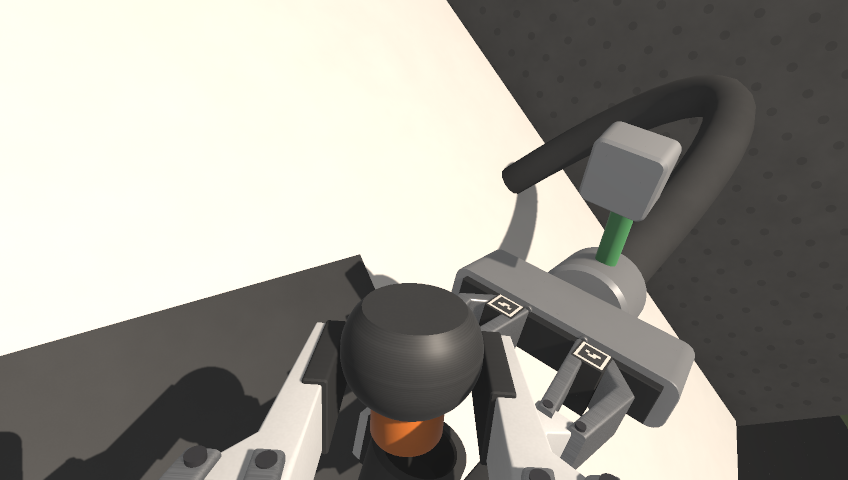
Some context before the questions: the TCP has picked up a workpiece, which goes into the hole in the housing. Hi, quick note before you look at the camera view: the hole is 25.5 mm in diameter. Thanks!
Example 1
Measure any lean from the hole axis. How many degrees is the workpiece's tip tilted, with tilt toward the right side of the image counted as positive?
12°
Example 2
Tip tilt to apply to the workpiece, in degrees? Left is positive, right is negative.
+12°
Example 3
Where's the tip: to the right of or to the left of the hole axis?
left
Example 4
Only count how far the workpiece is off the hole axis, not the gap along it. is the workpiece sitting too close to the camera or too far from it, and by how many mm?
too far from the camera, 0.8 mm
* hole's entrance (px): (419, 445)
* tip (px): (406, 429)
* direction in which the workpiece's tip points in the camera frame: [-0.07, 0.93, 0.35]
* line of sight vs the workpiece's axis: 47 degrees
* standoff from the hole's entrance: 3.4 mm
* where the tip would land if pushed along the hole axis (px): (403, 436)
